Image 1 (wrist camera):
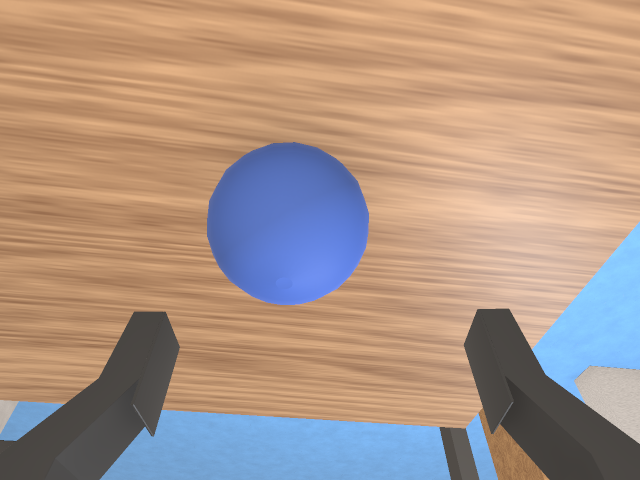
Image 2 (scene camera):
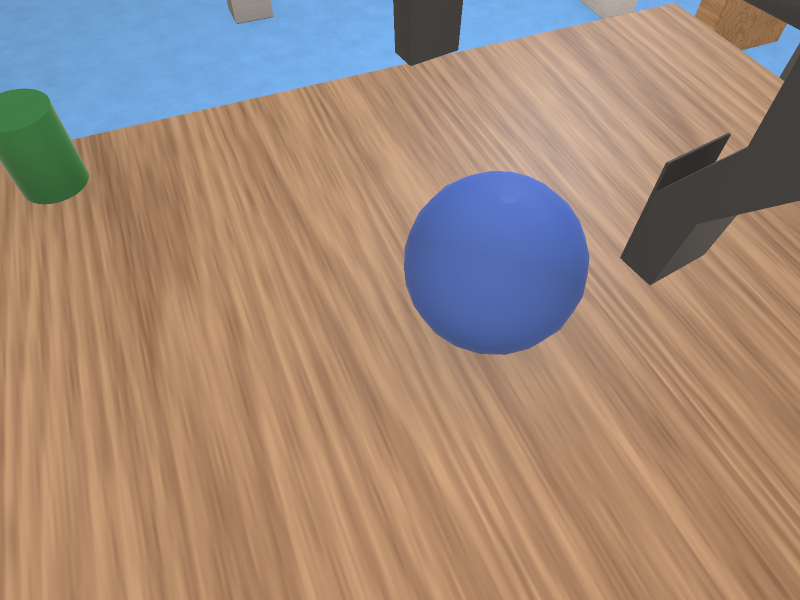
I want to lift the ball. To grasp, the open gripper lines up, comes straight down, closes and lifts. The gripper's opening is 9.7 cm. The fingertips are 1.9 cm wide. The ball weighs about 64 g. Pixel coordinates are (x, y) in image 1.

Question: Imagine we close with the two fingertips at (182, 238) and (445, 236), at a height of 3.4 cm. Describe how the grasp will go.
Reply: It's held firmly, and lifts cleanly.
